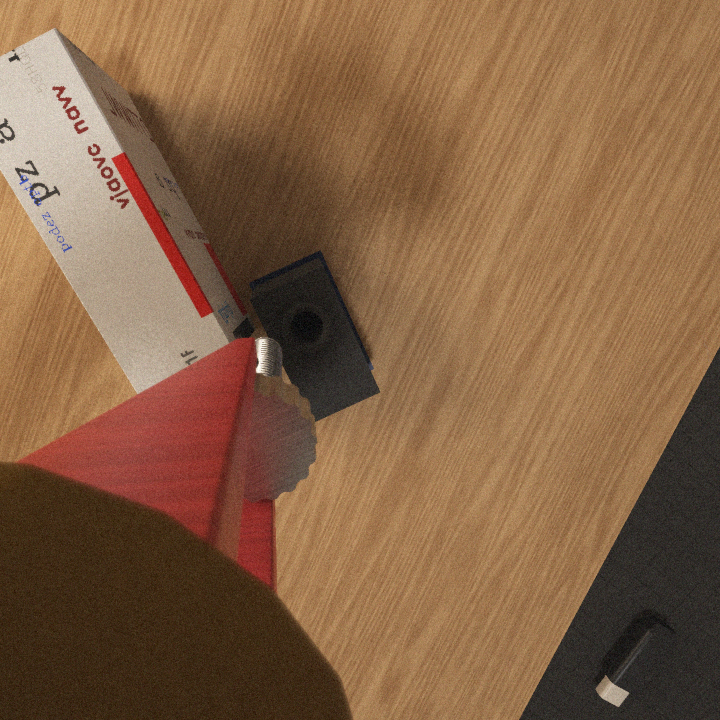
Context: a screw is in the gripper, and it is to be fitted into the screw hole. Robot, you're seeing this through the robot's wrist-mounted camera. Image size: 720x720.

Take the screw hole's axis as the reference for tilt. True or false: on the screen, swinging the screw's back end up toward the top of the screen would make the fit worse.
False

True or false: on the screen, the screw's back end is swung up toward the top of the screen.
False

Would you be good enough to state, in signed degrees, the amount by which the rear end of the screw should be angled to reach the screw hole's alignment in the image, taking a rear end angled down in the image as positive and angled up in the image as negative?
-6°

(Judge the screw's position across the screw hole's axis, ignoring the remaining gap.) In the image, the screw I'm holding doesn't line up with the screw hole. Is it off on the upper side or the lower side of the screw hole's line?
lower

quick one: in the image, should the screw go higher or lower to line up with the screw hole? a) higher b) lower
a

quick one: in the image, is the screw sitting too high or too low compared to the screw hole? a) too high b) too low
b

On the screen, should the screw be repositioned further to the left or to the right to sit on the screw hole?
It should be repositioned further to the right.
